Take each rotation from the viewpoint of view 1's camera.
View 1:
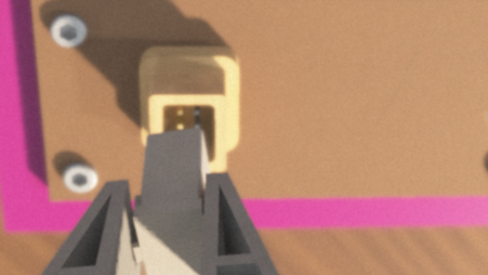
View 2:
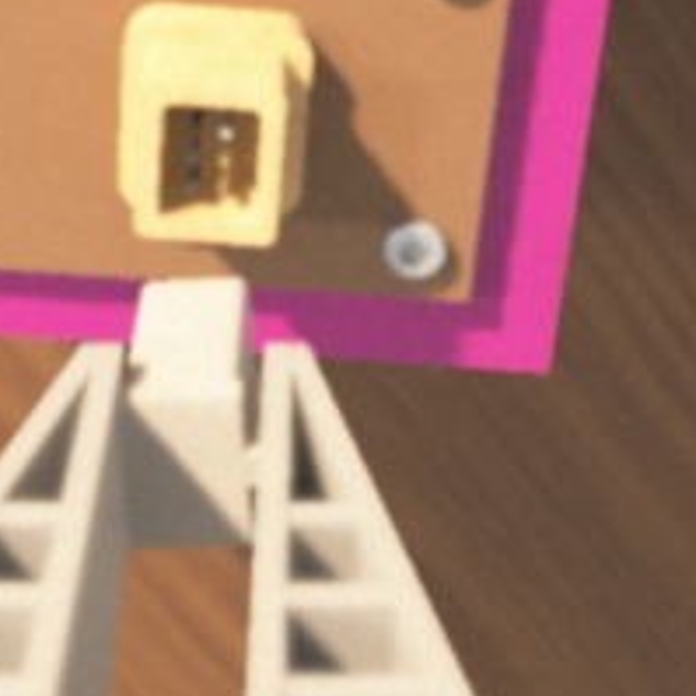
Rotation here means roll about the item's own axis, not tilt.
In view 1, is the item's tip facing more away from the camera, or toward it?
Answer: Away

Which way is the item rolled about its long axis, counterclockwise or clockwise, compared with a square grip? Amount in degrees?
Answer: Counterclockwise, 4 degrees
